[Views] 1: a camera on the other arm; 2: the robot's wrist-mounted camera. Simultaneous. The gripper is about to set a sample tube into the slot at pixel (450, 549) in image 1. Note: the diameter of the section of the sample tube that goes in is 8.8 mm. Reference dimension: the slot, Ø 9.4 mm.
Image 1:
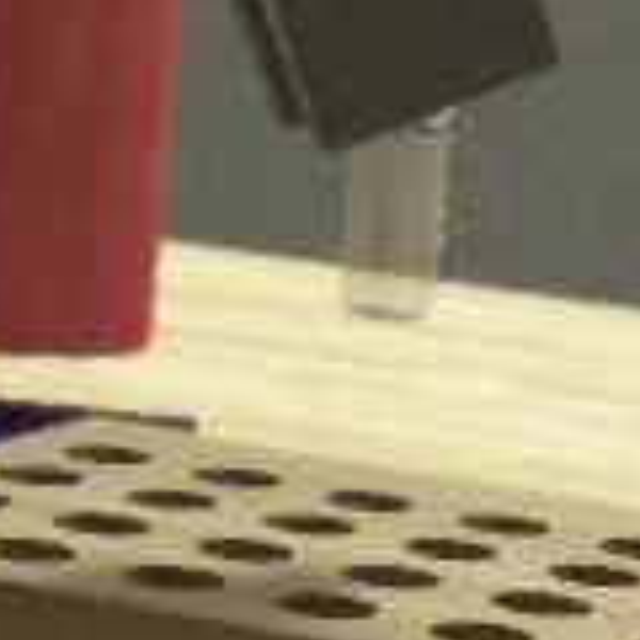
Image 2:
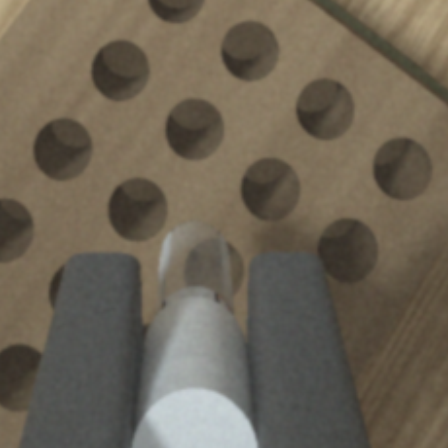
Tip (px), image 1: (384, 314)
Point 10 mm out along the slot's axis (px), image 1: (460, 448)
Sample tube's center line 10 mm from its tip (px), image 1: (394, 209)
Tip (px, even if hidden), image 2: (194, 254)
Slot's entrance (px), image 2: (194, 129)
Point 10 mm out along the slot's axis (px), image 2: (194, 150)
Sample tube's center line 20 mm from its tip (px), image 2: (194, 344)
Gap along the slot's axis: 22.5 mm
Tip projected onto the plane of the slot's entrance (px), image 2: (194, 187)
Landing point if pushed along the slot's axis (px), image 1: (363, 546)
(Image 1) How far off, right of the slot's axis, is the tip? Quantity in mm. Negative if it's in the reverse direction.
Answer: -8.3
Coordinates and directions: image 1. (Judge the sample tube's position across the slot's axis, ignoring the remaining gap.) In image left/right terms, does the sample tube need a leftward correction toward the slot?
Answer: No
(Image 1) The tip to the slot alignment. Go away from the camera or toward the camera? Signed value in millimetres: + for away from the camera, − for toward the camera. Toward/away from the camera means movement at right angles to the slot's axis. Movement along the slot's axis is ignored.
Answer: 2.3
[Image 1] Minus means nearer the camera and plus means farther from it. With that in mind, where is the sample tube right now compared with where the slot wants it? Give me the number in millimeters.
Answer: -2.3 mm
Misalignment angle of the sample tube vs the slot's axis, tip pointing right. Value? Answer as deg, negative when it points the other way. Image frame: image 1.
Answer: 0
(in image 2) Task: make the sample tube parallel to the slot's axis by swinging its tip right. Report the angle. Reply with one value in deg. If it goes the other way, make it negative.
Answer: 0
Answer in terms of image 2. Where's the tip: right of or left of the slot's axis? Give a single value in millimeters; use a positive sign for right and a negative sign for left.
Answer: 0.0
